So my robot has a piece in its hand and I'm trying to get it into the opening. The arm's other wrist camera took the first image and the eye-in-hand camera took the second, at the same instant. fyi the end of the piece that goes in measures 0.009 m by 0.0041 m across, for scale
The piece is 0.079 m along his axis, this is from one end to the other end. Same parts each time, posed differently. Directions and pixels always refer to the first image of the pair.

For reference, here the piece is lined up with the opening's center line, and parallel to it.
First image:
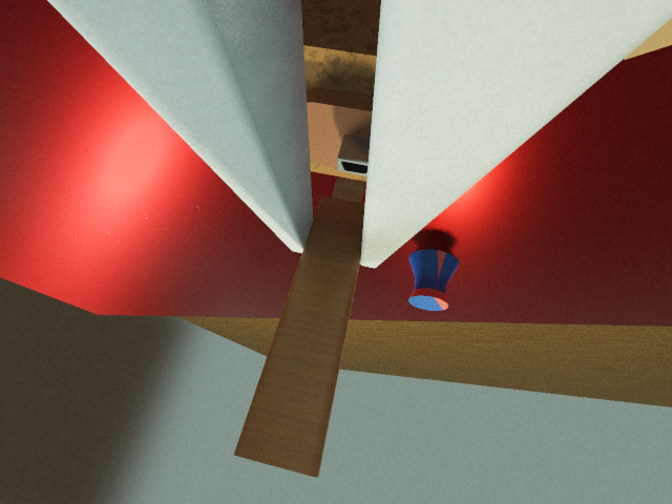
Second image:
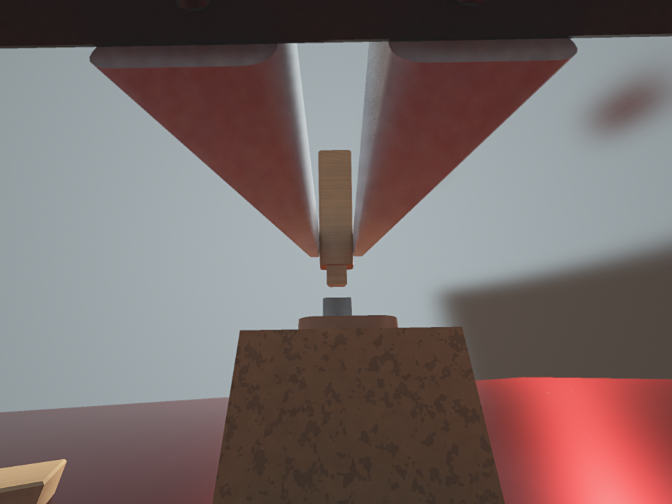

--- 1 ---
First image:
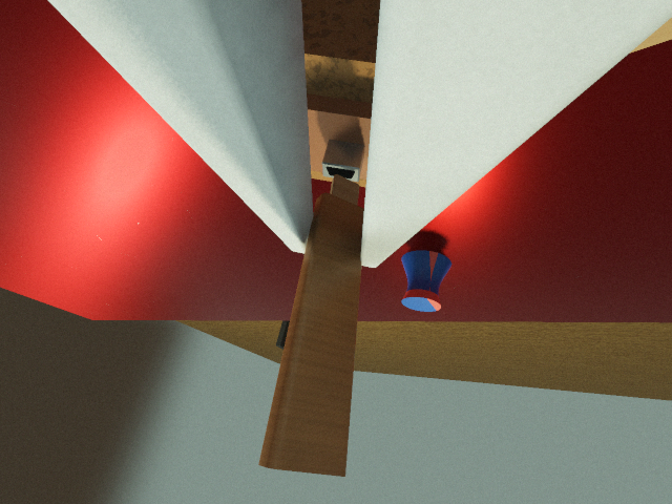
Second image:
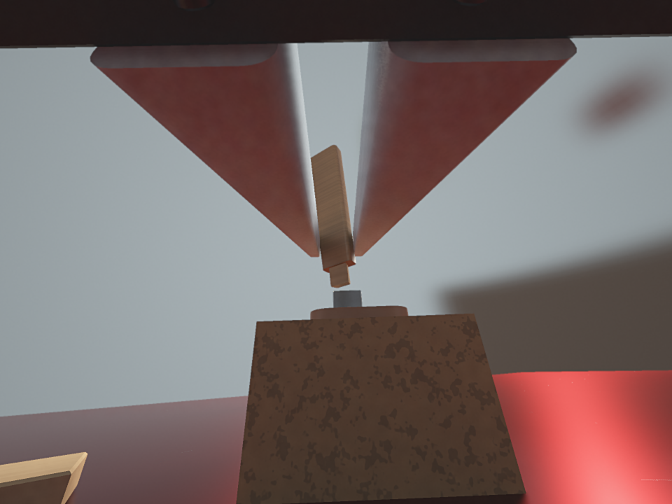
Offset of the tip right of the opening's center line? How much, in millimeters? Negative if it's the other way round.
2.0

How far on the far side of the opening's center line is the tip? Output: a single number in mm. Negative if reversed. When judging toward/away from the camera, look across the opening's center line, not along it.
-0.4

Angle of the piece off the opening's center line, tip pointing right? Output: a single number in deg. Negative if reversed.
-5
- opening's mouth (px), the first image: (340, 173)

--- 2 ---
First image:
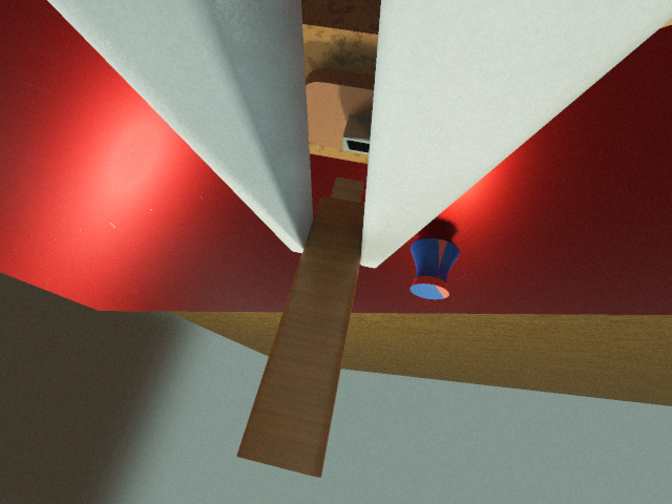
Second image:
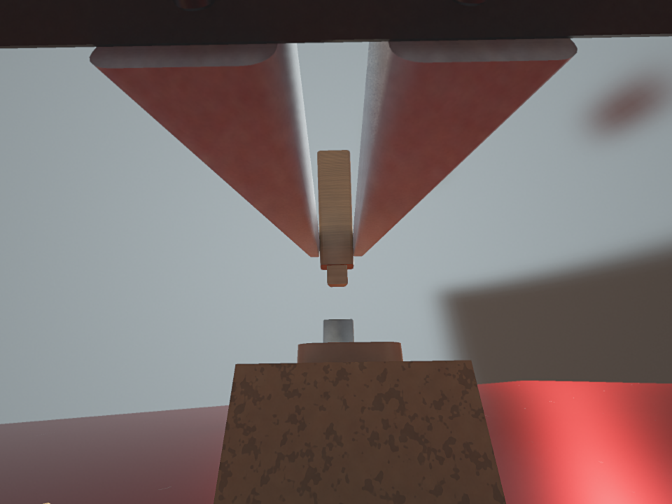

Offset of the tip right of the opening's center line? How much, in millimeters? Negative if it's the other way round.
0.0

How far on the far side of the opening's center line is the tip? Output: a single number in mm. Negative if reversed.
0.0

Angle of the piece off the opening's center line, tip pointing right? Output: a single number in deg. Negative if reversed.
-1

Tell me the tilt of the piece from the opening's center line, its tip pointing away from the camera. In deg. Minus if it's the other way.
0
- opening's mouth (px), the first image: (360, 146)

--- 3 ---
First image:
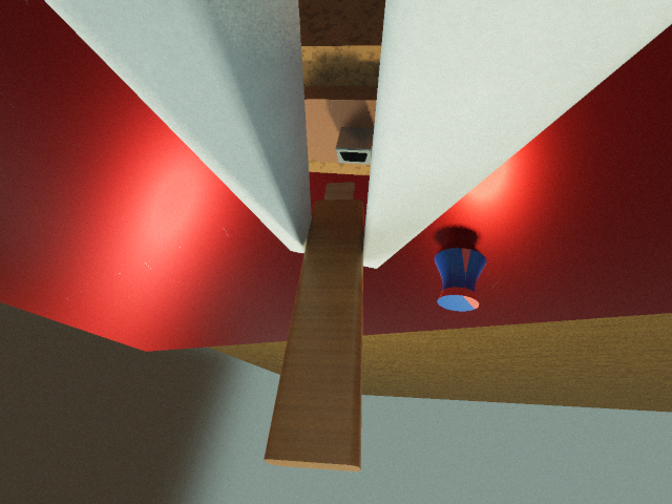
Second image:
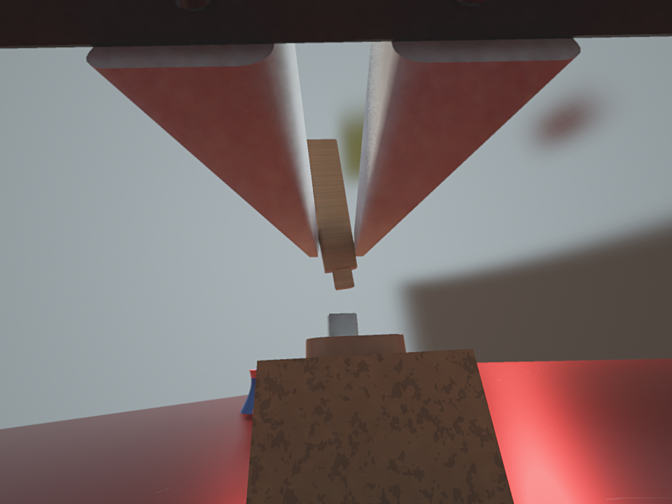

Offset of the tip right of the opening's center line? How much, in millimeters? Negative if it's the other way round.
-1.8

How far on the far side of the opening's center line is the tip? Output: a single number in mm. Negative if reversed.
2.0

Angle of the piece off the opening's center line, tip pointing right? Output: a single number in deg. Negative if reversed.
-5

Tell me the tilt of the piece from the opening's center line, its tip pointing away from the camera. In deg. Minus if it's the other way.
8
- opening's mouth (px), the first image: (354, 157)

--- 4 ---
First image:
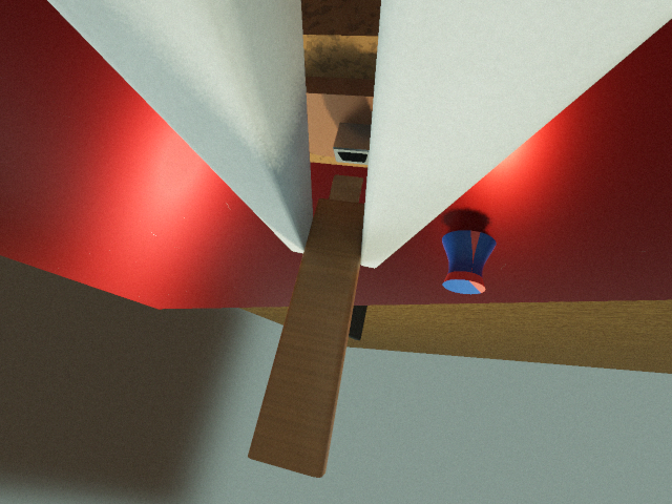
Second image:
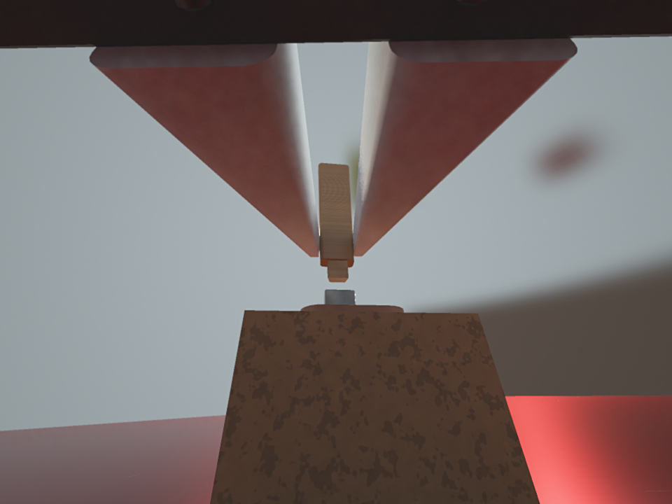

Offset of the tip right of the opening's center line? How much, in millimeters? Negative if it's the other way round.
0.6

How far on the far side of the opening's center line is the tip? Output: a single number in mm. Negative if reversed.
2.1

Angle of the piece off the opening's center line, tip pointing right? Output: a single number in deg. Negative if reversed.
-1

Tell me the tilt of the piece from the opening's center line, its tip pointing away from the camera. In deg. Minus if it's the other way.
-6
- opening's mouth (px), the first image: (353, 157)

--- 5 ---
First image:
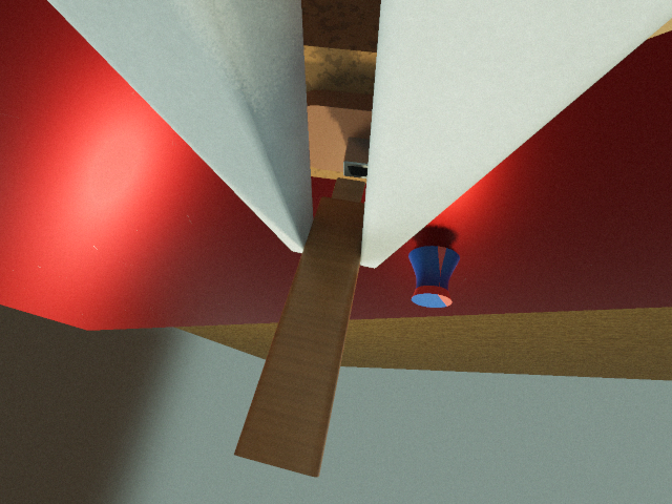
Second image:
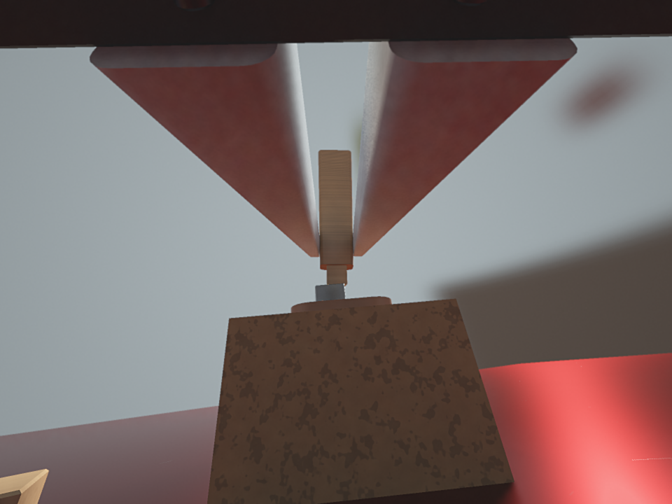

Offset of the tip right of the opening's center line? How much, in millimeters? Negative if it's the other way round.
-2.8

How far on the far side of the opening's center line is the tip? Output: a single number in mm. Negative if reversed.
4.4

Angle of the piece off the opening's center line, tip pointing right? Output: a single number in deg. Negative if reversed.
4

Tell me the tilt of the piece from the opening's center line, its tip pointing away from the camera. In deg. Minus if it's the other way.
0
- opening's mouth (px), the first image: (362, 171)
